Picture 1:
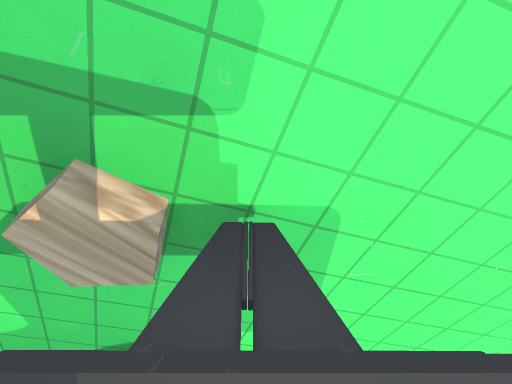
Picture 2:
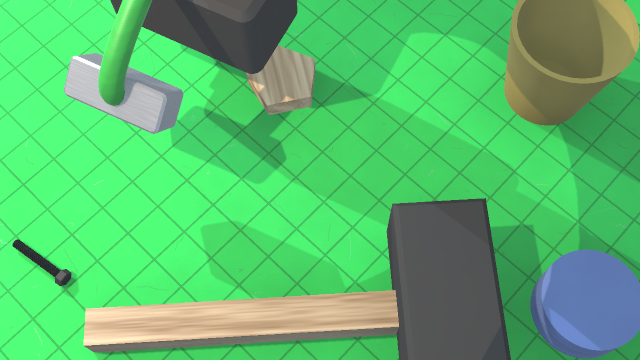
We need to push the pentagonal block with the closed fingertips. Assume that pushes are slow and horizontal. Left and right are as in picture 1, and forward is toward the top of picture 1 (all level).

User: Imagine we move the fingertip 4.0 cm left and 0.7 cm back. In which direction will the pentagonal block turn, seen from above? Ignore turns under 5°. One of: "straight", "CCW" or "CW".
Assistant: CW

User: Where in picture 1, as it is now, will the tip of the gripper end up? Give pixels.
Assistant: (135, 241)

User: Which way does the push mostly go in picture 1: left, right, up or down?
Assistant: left

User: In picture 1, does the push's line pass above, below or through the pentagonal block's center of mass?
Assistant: Below it
